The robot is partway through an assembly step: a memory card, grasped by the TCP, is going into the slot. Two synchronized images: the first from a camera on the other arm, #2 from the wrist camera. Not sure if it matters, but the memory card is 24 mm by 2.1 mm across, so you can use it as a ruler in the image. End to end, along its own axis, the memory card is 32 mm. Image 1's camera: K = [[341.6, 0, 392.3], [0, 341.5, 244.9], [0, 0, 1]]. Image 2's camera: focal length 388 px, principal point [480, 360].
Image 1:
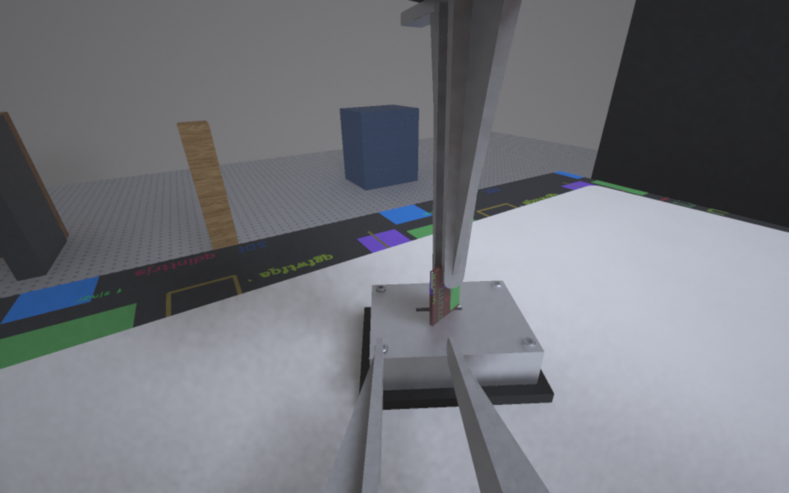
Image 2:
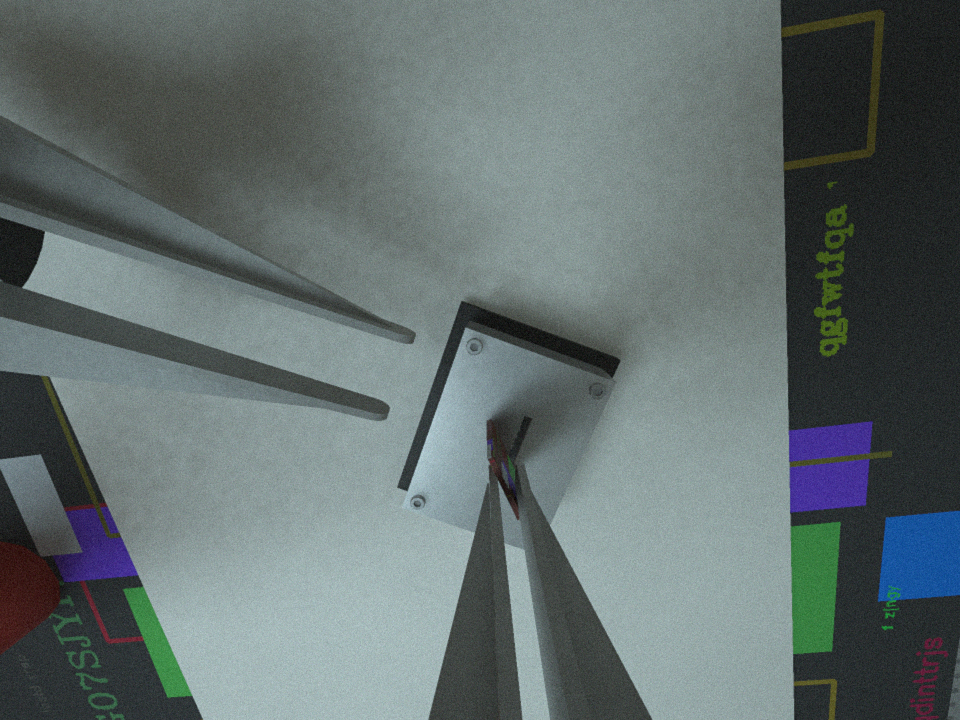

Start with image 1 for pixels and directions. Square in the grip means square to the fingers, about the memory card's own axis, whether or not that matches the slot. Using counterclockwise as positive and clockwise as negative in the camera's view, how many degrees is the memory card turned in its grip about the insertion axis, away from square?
+24°

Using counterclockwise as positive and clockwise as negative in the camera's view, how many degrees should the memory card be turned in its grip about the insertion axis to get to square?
-24°

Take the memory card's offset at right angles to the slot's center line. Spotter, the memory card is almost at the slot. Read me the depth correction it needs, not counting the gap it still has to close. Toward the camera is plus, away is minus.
-5 mm

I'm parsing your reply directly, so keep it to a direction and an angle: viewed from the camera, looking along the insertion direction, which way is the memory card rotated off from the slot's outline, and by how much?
counterclockwise 44°

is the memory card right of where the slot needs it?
yes
